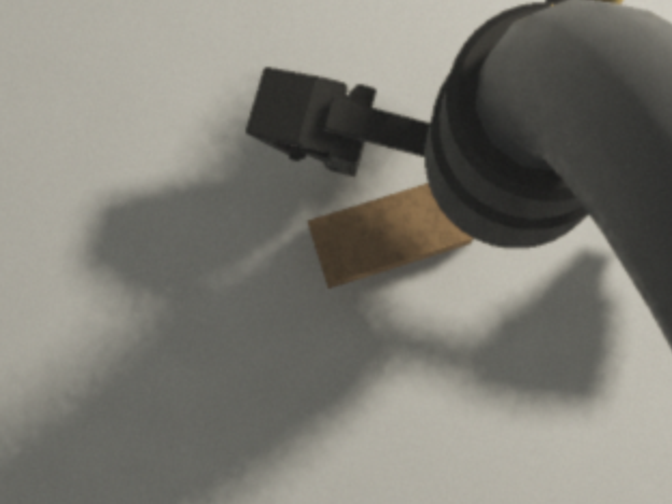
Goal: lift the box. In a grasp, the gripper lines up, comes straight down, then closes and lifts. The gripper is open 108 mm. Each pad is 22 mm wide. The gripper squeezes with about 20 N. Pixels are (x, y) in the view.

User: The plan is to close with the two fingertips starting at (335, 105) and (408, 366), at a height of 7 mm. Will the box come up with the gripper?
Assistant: Yes.
